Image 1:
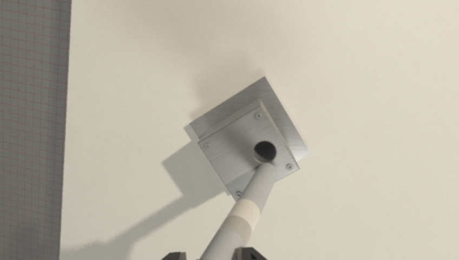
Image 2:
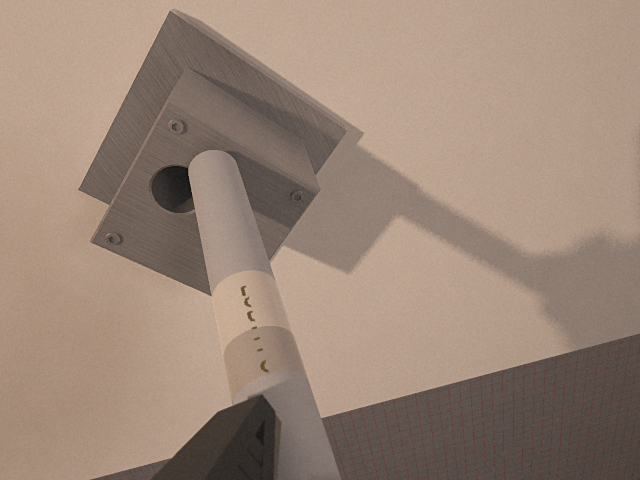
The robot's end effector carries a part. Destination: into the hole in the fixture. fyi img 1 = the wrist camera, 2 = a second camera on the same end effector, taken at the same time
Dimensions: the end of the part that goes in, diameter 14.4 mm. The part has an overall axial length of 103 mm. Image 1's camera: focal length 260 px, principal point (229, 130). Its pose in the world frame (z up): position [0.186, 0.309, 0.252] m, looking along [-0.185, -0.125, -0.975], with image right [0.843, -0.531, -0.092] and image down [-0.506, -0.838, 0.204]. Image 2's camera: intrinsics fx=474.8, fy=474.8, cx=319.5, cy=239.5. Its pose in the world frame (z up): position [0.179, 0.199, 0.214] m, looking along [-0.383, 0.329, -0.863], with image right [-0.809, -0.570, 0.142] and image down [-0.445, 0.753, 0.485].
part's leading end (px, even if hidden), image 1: (267, 172)
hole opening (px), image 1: (264, 152)
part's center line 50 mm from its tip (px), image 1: (247, 210)
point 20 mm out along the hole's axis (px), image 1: (265, 161)
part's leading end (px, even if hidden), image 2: (212, 169)
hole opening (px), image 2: (177, 191)
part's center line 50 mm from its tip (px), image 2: (244, 290)
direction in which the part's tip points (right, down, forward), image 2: [-0.30, -0.64, 0.70]
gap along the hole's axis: 2.9 mm
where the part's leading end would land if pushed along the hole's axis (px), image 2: (213, 166)
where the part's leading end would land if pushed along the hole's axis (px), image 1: (267, 170)
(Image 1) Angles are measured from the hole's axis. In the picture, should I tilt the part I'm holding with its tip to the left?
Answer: Yes
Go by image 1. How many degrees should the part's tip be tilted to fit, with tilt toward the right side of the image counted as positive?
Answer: -16°
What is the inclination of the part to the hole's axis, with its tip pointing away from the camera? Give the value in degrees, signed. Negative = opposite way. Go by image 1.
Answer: -1
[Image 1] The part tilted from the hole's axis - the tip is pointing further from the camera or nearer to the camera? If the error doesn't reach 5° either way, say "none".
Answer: none
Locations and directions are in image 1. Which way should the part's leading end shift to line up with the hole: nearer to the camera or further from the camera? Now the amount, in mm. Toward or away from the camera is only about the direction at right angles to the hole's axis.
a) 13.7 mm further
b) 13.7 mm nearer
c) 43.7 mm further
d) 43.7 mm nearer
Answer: b
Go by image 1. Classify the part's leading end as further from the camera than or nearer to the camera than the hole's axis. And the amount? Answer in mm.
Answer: further, 13.7 mm
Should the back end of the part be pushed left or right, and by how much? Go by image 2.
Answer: Left, 13°
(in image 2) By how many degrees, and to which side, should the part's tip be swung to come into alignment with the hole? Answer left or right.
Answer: 13 degrees, right
